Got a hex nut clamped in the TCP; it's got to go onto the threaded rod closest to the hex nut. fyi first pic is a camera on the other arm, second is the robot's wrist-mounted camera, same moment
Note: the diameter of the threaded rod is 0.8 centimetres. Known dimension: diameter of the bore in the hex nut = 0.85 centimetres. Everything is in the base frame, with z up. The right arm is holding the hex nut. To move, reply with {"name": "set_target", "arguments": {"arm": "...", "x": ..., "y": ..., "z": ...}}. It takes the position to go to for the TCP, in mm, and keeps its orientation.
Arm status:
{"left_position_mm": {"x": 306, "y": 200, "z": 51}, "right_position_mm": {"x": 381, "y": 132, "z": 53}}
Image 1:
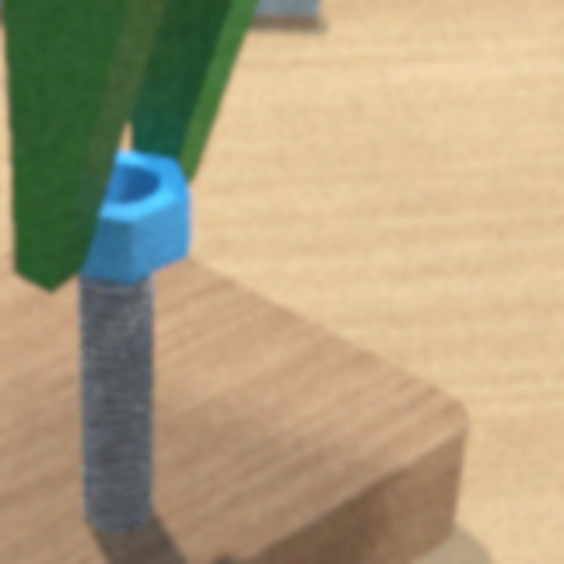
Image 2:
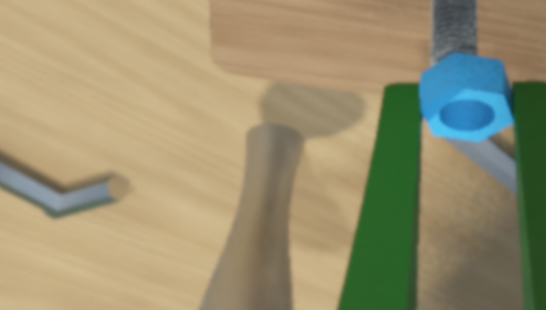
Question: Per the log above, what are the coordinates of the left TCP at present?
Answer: {"x": 306, "y": 200, "z": 51}
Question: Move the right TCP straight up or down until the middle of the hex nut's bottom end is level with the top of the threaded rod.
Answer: {"name": "set_target", "arguments": {"arm": "right", "x": 381, "y": 132, "z": 49}}
